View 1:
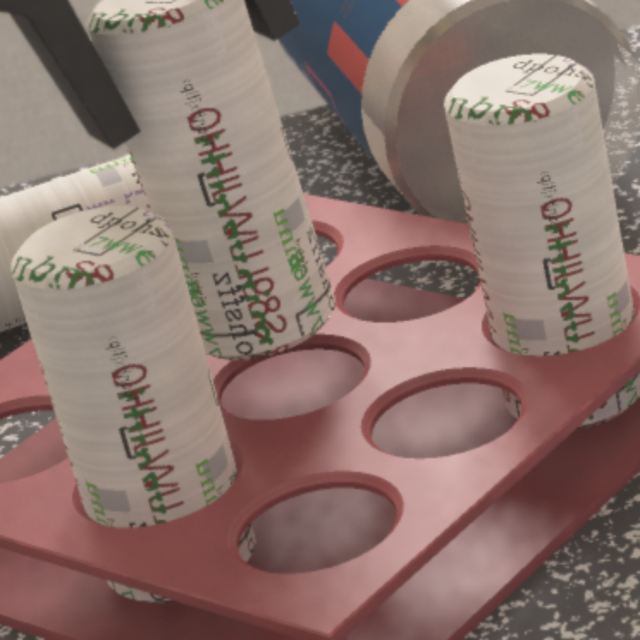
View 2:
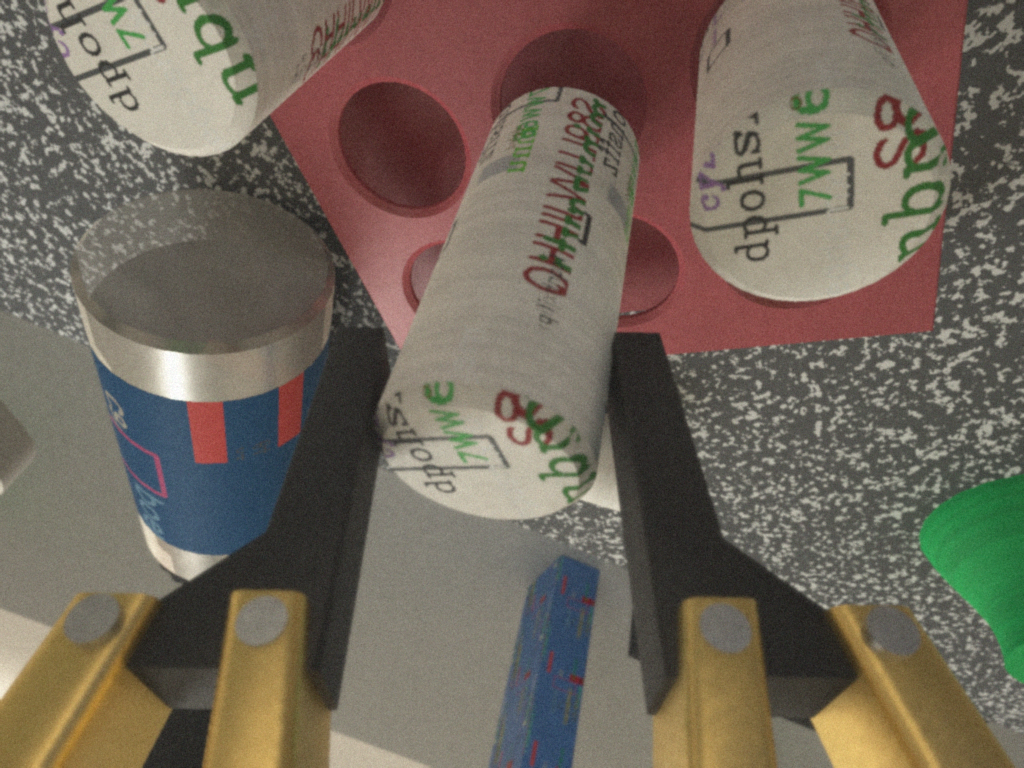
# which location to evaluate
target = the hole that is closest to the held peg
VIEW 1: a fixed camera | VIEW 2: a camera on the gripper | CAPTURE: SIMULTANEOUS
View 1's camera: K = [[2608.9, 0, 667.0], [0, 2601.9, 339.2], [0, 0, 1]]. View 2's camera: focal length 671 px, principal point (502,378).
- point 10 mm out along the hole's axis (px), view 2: (562,134)
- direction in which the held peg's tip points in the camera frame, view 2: [0.20, -0.76, 0.62]
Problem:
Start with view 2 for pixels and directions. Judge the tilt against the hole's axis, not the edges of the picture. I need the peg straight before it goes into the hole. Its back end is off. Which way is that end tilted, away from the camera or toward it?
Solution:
Away from the camera.
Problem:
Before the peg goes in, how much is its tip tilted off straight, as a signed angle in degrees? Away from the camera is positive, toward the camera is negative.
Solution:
-5°
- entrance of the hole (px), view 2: (570,111)
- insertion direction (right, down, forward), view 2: [0.23, -0.69, 0.68]
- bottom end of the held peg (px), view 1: (267,329)
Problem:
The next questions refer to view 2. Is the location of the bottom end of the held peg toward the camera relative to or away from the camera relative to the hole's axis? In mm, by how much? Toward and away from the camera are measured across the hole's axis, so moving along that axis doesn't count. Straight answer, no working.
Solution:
away, 4.5 mm
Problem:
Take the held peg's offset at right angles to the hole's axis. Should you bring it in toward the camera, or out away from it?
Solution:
In toward the camera
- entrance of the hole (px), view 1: (290,375)
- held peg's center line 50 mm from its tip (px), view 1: (193,100)
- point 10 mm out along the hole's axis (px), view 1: (279,332)
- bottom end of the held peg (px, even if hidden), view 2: (563,156)
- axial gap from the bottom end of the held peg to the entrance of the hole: 9.3 mm
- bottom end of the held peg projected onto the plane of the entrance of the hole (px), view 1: (277,368)
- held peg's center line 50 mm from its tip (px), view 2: (512,344)
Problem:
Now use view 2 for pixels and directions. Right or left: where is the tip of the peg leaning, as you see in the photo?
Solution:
left
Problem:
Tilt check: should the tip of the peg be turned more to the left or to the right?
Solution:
right
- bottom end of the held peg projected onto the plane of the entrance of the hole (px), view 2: (570,134)
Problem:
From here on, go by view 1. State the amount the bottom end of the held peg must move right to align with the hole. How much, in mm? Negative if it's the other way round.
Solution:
2.2
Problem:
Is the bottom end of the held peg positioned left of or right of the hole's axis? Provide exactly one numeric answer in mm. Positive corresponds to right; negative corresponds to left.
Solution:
-2.2
